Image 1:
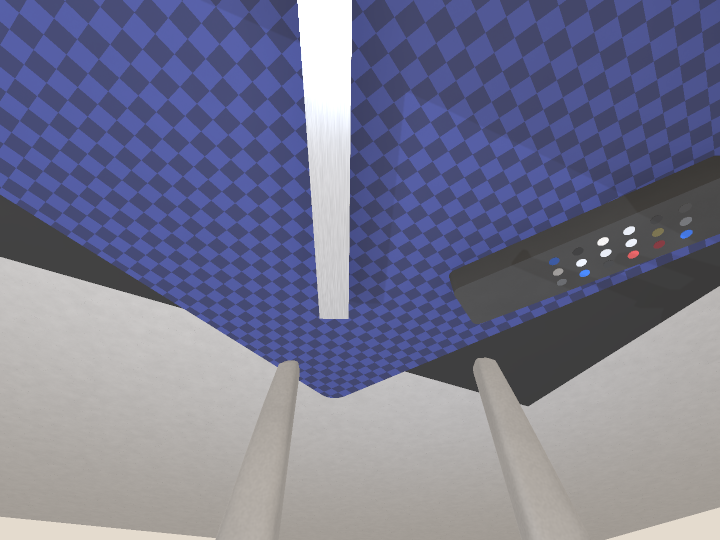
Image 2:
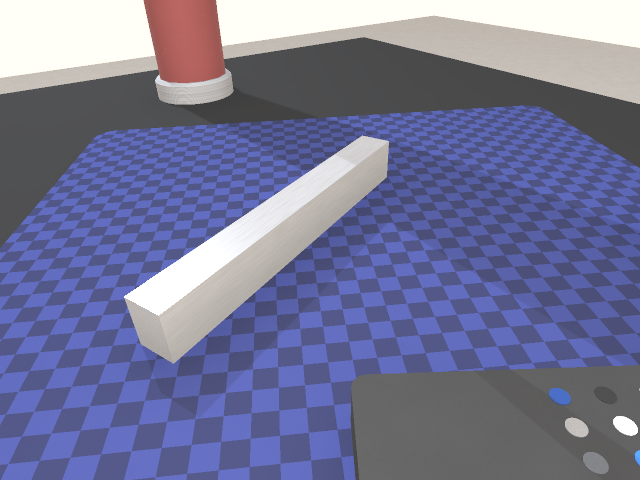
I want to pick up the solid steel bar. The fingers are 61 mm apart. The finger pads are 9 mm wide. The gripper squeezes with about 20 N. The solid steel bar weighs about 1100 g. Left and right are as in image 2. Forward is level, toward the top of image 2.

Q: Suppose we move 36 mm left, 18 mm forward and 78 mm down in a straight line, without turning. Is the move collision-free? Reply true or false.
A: true
